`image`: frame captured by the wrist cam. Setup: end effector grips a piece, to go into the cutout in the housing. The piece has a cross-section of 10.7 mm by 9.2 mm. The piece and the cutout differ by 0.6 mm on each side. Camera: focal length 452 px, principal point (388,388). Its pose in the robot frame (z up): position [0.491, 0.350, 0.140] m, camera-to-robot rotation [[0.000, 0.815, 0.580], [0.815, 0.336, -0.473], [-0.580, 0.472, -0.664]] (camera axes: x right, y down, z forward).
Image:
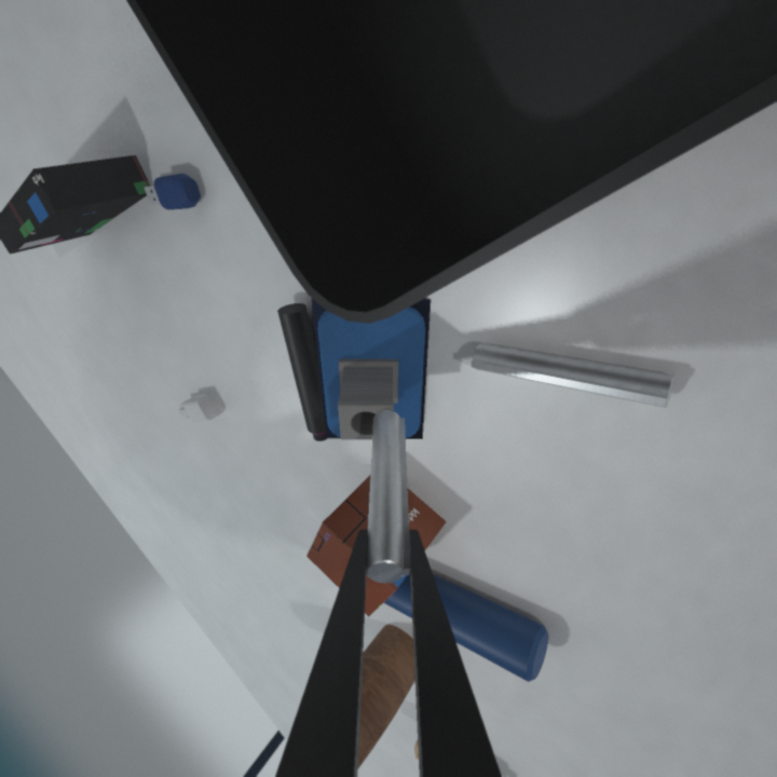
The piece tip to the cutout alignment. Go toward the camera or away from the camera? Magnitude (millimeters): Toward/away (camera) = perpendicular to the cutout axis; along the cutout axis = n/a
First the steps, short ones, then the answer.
Tip at (386,420), cutout at (366,423)
Gap along the axis ≈ 0.1 mm
Pushed straight in, it lands at (386,419)
Its miss has a component of 4.9 px toward the camera
Scale that way ≈ 2.25 px/mm
Offset = 4.9 / 2.25 = 2.2 mm
Answer: Away, 2.2 mm

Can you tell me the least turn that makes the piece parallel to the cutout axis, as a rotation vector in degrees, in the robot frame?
[0, 0, 0]

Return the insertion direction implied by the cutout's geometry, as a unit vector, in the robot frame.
[0.00, -0.58, -0.82]

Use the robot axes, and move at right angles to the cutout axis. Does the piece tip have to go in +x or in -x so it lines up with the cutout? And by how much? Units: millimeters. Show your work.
Move right ≈ -7.0 mm, along [0.05, 0.82, -0.58]
Move away from the camera ≈ 2.2 mm, along [1.00, -0.04, 0.03]
x: -7.0 × 0.05 + 2.2 × 1.0 = 1.8 mm
Answer: +x, 1.8 mm
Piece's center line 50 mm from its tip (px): (385,546)
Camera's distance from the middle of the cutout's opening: 15.6 cm
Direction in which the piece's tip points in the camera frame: [0.00, -0.58, 0.81]
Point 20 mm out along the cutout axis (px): (363,465)
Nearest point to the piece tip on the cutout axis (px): (366,424)
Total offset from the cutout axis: 7.3 mm
